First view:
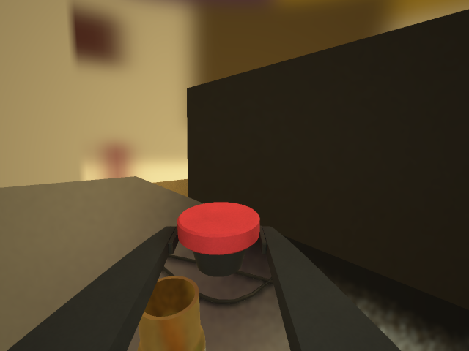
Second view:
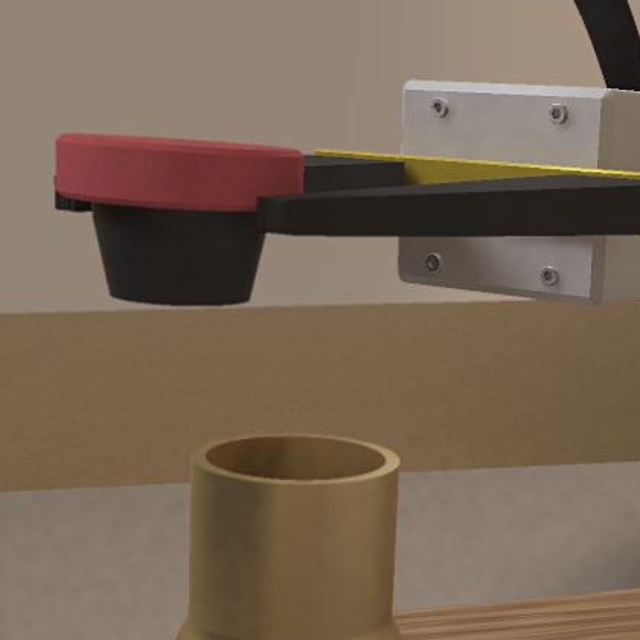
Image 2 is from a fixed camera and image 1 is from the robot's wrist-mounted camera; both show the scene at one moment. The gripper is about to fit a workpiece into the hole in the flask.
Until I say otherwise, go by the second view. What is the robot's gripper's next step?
Shift the workpiece 20.8 mm right and 22.8 mm to the near side. Then push it straight in.
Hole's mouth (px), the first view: (168, 295)
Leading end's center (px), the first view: (219, 262)
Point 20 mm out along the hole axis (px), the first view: (165, 265)
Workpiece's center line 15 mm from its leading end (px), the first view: (219, 237)
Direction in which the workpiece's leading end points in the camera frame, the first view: [0.00, 0.97, 0.24]
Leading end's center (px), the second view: (180, 296)
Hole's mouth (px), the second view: (296, 456)
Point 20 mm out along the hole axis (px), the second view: (300, 343)
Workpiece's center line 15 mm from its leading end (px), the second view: (181, 213)
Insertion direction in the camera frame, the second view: [-0.07, 0.97, 0.22]
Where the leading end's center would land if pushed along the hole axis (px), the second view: (179, 424)
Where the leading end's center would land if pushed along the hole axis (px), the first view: (220, 299)
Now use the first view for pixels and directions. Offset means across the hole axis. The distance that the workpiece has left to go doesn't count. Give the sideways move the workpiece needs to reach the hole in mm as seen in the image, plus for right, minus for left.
-29.5 mm
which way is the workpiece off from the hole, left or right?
right
